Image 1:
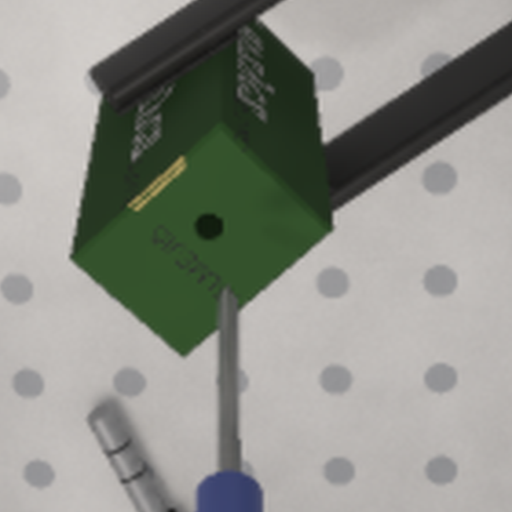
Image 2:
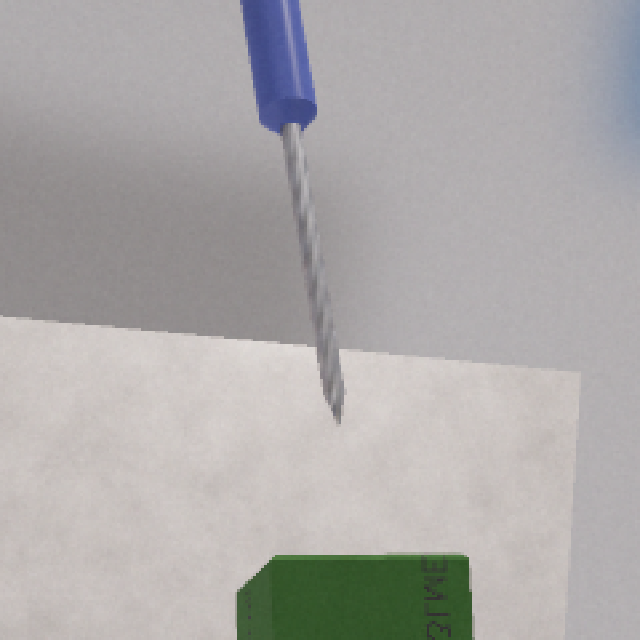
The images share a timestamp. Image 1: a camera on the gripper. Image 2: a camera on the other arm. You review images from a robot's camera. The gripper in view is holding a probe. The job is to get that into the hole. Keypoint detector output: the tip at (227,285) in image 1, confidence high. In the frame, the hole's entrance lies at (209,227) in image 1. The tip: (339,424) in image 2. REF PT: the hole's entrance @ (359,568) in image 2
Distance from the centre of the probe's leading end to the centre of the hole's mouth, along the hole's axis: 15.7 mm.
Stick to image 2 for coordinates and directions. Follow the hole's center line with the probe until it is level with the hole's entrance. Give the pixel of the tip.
(345,566)

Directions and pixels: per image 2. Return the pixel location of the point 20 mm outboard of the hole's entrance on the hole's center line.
(351,389)

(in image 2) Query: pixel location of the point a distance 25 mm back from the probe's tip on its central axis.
(304,214)

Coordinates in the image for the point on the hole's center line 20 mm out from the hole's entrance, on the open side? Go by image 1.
(207,300)

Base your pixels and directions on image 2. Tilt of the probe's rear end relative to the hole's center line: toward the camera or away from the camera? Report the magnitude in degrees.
4° away

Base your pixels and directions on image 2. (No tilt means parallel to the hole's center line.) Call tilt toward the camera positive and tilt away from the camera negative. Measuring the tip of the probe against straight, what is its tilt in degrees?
+4°

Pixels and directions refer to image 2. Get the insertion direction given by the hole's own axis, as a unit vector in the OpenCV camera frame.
[0.05, 0.99, -0.12]

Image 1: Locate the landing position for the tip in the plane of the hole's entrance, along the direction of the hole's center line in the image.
(228,229)

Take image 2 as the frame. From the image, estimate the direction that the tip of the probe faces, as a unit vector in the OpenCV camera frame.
[0.16, 0.97, -0.18]

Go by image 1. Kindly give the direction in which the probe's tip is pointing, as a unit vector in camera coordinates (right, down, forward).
[-0.02, -0.60, 0.80]

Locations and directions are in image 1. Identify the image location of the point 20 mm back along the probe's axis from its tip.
(228,389)

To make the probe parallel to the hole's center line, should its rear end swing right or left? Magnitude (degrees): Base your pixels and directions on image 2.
7° right

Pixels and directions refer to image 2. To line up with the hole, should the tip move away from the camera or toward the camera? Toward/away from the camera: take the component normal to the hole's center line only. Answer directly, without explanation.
away

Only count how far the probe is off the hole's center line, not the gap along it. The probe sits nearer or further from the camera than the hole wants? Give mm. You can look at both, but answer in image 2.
Nearer, 2 mm.

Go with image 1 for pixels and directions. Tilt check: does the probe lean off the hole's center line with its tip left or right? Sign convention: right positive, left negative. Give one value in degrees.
0

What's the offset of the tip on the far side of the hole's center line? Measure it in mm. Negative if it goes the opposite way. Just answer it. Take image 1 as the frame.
0

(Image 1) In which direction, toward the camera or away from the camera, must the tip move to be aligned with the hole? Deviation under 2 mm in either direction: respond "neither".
neither
